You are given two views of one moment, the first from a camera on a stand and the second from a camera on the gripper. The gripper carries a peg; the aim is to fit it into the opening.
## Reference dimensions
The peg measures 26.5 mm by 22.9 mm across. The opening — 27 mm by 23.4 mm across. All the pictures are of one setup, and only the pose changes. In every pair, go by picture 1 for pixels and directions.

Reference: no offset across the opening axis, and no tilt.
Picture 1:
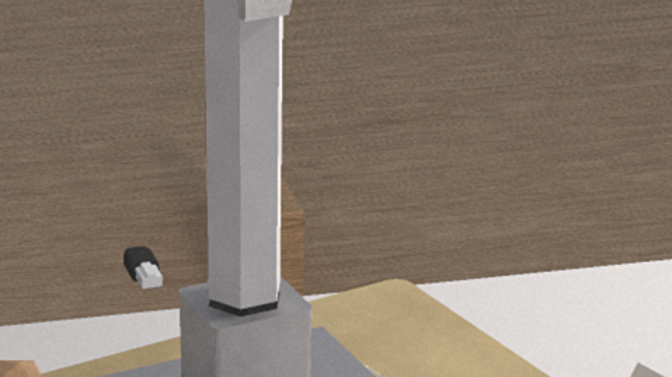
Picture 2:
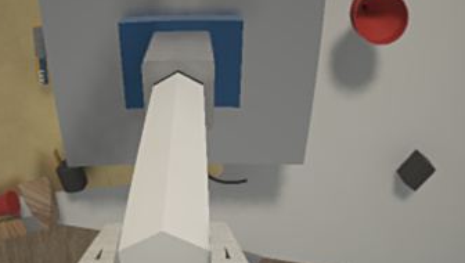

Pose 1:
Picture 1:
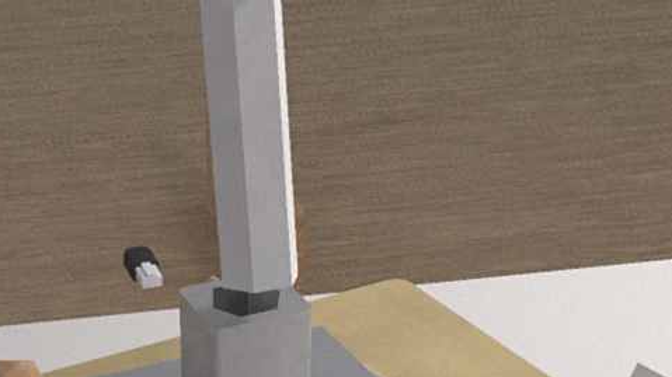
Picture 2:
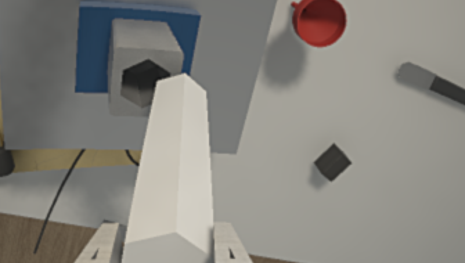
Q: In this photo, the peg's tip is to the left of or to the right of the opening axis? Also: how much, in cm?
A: right, 0.53 cm

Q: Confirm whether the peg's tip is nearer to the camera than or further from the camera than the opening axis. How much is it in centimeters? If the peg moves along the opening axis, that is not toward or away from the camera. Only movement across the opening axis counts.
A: nearer, 1.36 cm

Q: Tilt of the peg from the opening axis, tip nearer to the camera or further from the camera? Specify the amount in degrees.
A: nearer, 10°

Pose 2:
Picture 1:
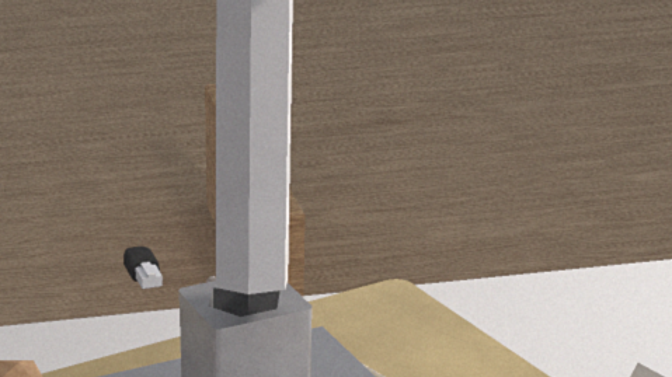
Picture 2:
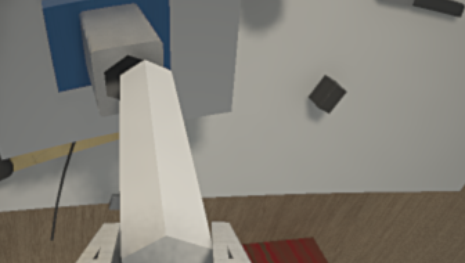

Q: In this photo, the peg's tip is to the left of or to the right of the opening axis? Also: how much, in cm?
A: right, 0.26 cm

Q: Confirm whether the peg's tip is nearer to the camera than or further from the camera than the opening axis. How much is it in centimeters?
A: nearer, 0.57 cm

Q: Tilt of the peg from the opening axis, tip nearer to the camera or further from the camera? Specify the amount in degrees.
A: nearer, 11°

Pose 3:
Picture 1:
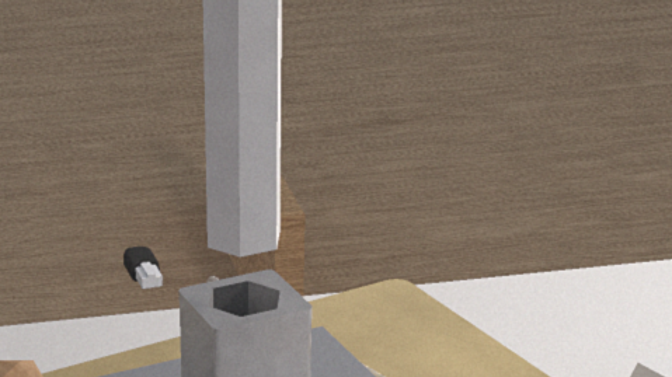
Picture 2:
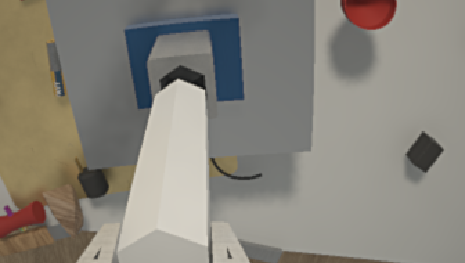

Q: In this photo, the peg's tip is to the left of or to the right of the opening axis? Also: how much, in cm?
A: left, 0.02 cm

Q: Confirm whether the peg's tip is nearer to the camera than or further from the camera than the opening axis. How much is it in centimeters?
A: further, 0.01 cm

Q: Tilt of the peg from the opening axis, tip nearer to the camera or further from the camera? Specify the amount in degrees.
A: 0°
